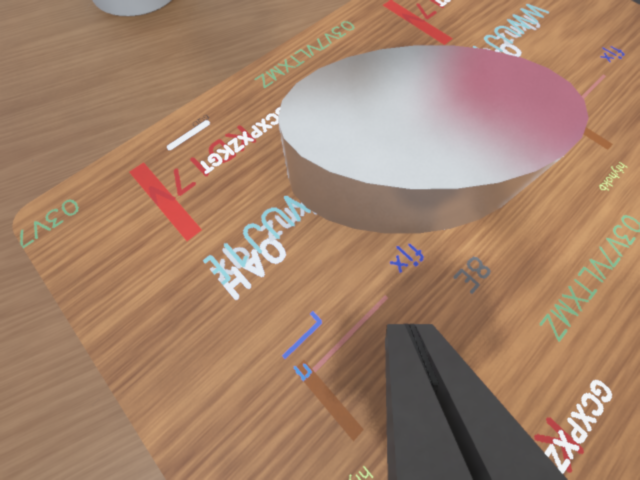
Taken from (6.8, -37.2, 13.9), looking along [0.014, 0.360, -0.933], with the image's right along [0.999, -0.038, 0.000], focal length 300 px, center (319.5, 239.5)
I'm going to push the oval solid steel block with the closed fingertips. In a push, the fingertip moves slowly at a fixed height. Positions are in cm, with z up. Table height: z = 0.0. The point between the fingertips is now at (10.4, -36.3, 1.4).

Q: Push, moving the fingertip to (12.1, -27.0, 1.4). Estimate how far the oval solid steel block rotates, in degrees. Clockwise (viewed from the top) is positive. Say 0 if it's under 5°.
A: 0

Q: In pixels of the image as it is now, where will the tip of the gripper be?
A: (414, 138)

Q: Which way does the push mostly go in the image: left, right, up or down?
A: up

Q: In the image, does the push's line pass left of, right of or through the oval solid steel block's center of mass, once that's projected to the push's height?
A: Through it
